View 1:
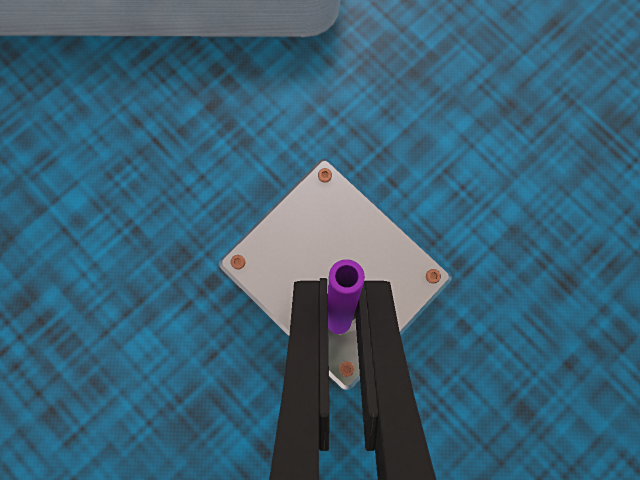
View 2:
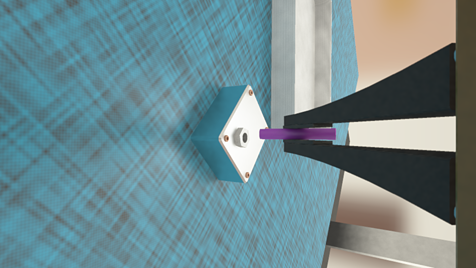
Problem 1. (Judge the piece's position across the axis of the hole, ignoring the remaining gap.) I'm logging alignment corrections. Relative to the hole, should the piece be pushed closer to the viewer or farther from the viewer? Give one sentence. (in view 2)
It should be pushed farther from the viewer.
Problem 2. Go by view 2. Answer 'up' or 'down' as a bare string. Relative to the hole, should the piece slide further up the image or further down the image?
down
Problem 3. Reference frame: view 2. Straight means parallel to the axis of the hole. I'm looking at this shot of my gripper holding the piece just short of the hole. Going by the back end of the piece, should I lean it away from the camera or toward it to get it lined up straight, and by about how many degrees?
Toward the camera, 9°
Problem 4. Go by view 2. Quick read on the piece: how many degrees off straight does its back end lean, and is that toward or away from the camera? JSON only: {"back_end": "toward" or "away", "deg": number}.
{"back_end": "away", "deg": 9}
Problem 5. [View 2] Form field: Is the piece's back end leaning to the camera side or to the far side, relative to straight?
The back end leans 9° to the far side.
